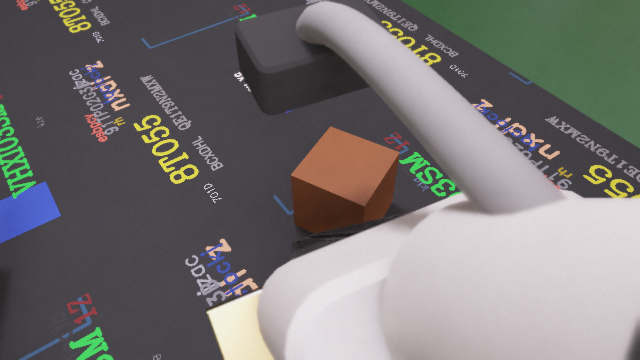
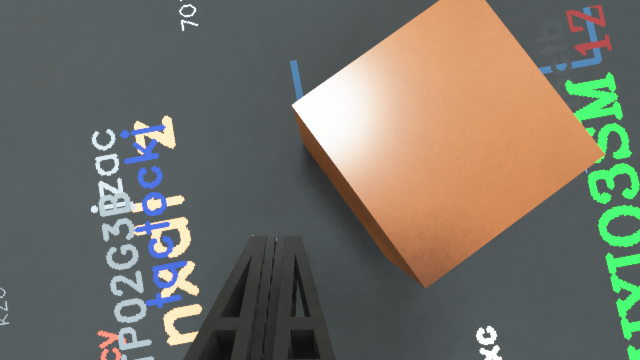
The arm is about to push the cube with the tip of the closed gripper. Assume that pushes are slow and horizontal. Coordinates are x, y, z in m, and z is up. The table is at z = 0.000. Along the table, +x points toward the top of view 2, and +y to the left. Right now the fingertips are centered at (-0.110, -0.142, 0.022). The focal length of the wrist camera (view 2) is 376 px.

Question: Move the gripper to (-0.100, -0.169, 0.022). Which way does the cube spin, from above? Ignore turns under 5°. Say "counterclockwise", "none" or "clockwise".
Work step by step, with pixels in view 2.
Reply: The push goes from (277, 248) to (381, 208).
In view 2, it goes mostly right.
The center of mass is at (418, 147).
The push's line passes below the center of mass.
Pushing right, below the center of mass, turns it counterclockwise.
Answer: counterclockwise

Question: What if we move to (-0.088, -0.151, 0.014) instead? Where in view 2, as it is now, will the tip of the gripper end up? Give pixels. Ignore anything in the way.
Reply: (314, 164)

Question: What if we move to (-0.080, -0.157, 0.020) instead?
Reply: (335, 132)
